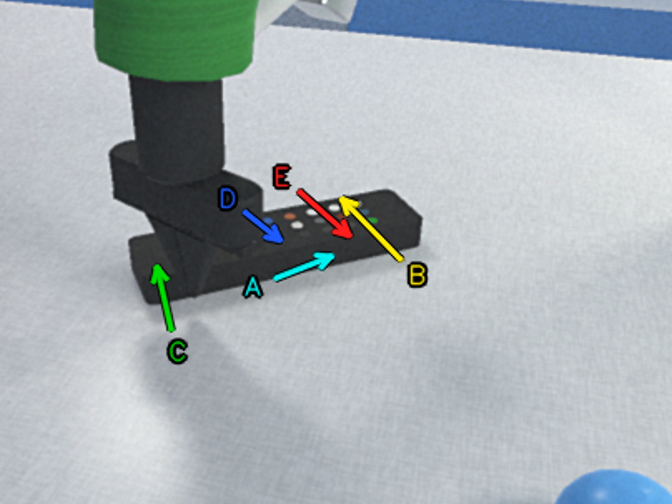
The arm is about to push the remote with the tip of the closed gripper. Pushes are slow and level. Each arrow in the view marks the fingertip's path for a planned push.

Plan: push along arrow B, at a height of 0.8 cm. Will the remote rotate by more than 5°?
Yes.
